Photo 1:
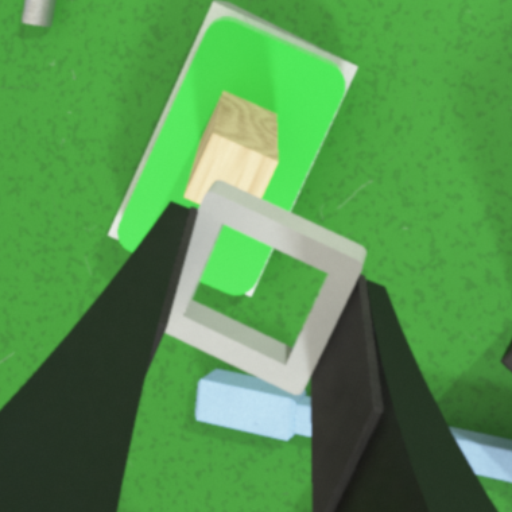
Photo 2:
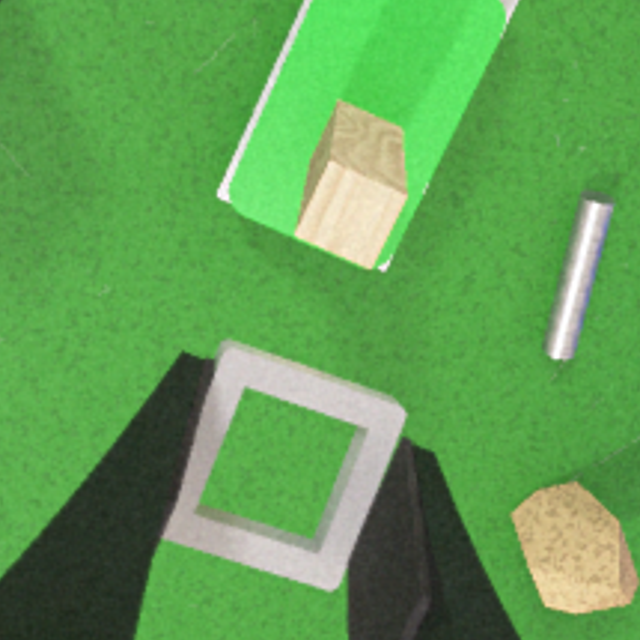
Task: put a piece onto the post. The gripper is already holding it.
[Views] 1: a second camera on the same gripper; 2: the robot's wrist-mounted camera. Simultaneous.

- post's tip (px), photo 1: [230, 179]
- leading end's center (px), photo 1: [261, 279]
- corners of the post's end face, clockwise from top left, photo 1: [212, 133], [278, 161], [248, 225], [183, 197]
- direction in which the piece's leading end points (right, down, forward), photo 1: [0.20, -0.26, 0.95]
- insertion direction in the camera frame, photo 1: [-0.03, -0.11, 0.99]
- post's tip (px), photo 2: [350, 215]
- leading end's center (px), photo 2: [276, 458]
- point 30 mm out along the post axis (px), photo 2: [346, 281]
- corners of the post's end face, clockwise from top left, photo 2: [329, 160], [407, 195], [371, 269], [294, 235]
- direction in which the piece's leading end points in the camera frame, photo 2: [-0.20, -0.09, 0.98]
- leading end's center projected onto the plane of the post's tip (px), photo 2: [310, 247]
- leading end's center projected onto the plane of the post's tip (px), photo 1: [265, 151]

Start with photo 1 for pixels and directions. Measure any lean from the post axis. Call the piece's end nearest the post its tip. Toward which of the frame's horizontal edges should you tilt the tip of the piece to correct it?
Toward the bottom edge

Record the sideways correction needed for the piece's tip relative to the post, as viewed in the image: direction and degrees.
Left, 13°

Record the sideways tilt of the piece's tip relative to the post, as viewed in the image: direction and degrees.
Right, 13°

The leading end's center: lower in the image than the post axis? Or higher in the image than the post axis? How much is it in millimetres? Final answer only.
5.5 mm higher

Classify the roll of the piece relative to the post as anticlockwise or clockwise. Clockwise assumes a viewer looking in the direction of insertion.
anticlockwise

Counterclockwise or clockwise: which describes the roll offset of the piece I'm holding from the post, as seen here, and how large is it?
Counterclockwise, 2°.

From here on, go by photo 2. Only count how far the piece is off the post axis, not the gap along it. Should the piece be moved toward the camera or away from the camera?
toward the camera
